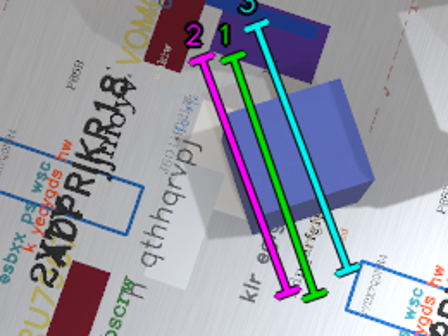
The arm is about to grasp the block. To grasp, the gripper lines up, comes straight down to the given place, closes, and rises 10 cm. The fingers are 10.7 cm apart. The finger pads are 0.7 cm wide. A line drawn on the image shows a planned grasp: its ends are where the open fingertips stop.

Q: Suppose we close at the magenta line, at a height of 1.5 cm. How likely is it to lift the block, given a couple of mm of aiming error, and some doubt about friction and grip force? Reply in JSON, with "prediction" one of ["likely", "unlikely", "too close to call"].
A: {"prediction": "likely"}
